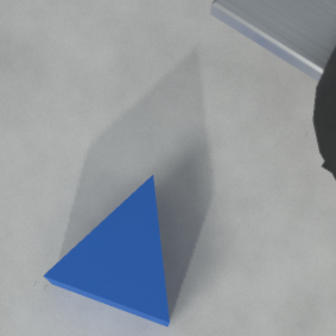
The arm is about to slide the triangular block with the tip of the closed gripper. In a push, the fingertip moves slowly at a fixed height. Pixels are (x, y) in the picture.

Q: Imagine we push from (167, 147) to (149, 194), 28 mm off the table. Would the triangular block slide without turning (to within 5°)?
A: Yes.
